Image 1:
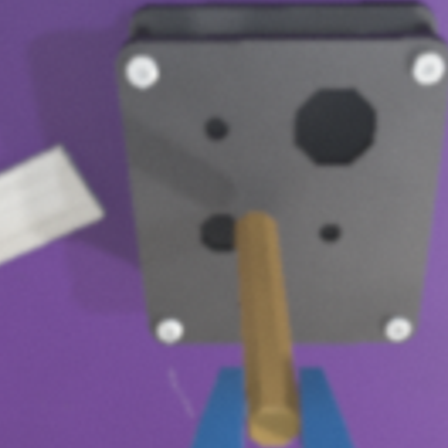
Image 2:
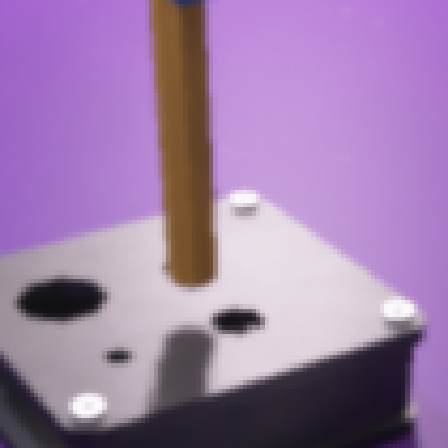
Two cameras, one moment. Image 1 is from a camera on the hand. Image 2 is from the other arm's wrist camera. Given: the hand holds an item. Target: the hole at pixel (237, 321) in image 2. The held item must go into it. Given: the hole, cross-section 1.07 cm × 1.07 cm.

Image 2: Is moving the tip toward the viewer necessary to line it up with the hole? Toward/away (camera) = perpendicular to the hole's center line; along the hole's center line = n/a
yes

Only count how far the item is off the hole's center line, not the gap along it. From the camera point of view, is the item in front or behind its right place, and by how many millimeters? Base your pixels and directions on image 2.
Behind, 4.9 mm

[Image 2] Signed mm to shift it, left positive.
-8.6 mm

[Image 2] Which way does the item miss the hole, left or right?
left

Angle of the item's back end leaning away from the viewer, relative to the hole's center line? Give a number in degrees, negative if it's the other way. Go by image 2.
2.9

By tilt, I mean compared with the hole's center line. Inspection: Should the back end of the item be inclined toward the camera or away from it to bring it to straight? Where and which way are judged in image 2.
The back end should be inclined 2.9° toward the camera.
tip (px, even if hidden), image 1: (255, 229)
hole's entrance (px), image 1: (221, 234)
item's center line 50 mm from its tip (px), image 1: (268, 364)
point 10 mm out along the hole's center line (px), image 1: (220, 256)
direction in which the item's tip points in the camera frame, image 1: [-0.06, -0.67, 0.74]
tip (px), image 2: (193, 279)
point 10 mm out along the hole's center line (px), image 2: (237, 276)
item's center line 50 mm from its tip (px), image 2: (178, 19)
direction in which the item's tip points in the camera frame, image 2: [0.04, 0.80, 0.59]
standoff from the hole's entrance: 6.7 mm
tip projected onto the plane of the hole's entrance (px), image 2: (194, 309)
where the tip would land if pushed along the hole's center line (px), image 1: (256, 214)
